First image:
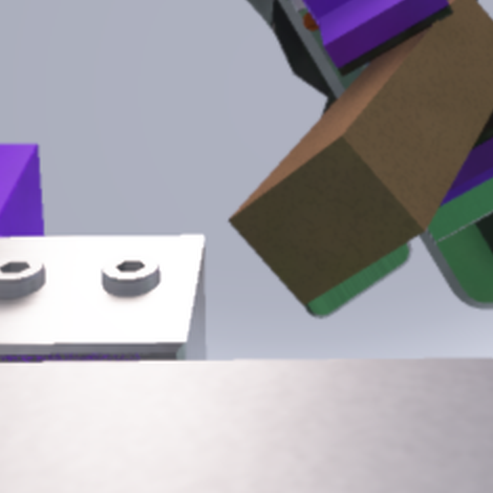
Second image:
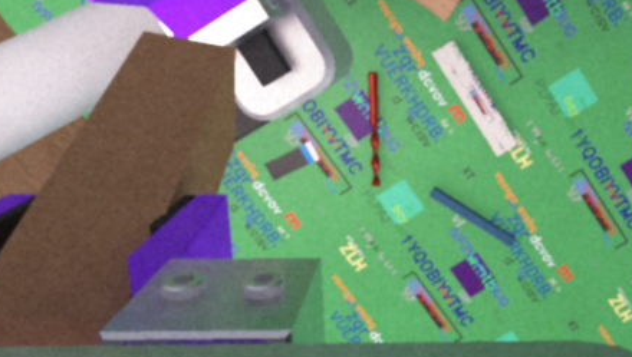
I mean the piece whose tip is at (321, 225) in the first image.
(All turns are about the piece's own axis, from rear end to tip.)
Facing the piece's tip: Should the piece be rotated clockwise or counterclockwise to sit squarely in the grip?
Clockwise
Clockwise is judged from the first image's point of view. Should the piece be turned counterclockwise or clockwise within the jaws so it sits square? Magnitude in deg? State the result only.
Clockwise, 12°
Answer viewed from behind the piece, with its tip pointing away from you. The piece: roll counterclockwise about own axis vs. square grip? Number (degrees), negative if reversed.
-12
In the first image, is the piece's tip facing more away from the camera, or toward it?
Toward
